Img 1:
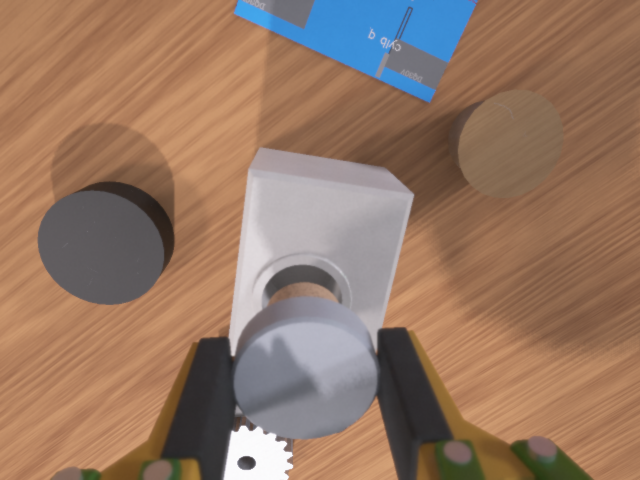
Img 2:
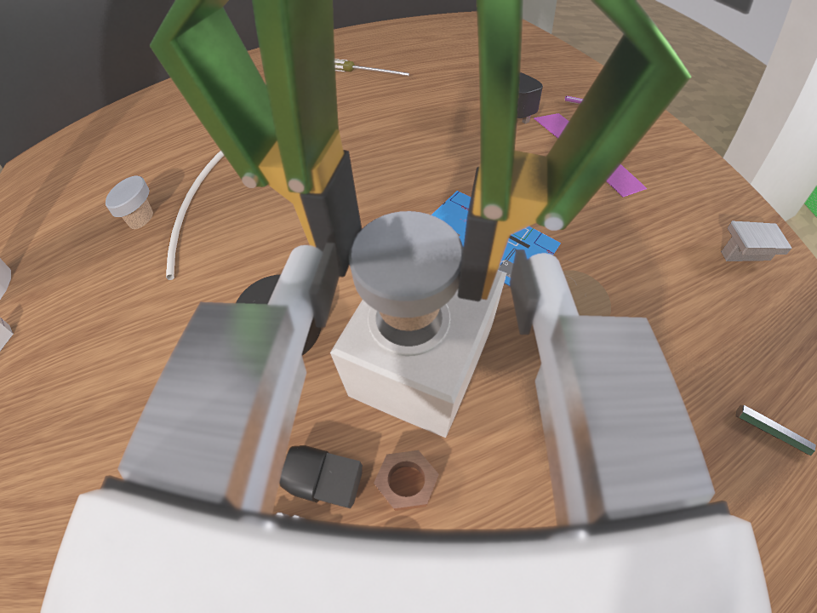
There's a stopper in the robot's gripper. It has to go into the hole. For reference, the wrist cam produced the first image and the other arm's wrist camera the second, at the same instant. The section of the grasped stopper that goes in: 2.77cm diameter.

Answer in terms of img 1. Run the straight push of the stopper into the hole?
Yes. It's lined up and straight, so guide it straight in.
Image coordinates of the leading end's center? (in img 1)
(303, 316)
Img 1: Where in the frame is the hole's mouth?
(301, 301)
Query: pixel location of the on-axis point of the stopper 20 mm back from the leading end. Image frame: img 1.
(304, 353)
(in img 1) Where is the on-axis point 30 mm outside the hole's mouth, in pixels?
(303, 350)
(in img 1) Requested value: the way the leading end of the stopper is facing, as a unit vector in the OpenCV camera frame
[-0.06, -0.36, 0.93]
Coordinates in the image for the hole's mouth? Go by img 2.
(408, 316)
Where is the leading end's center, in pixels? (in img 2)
(408, 303)
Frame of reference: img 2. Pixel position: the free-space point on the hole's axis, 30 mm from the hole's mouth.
(407, 272)
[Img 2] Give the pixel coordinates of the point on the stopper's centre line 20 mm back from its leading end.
(407, 273)
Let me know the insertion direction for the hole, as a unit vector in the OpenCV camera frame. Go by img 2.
[0.02, 0.55, 0.83]
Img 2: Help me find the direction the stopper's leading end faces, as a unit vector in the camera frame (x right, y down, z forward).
[0.03, 0.53, 0.85]
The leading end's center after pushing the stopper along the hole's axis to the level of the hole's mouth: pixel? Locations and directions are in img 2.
(409, 317)
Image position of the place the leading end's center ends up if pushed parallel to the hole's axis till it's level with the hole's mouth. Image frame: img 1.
(302, 301)
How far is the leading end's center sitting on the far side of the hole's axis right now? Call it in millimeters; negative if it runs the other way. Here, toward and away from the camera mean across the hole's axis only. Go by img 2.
-0.1
